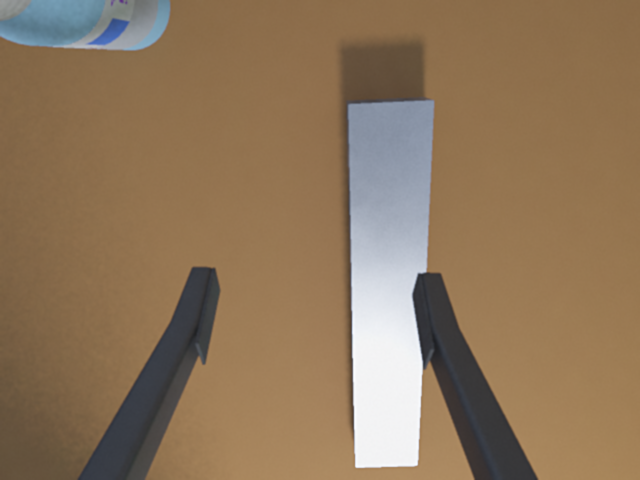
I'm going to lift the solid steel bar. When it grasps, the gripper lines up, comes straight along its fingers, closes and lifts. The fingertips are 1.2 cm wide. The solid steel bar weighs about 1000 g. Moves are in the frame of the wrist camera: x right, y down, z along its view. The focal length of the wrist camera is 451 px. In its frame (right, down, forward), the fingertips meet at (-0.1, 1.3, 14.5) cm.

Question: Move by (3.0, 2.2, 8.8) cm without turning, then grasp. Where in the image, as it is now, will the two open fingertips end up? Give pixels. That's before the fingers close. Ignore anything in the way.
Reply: (314, 306) and (436, 309)

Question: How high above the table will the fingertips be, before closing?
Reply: 1.0 cm

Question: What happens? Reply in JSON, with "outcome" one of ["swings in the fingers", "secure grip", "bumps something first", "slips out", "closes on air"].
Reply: {"outcome": "secure grip"}

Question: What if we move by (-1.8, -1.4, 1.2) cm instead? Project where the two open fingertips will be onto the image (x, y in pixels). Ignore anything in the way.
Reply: (174, 234) and (355, 238)

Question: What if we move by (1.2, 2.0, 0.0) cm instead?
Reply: (254, 339) and (449, 344)

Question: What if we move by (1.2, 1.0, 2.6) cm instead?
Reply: (264, 299) and (430, 303)

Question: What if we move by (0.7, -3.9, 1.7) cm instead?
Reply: (249, 165) and (424, 169)
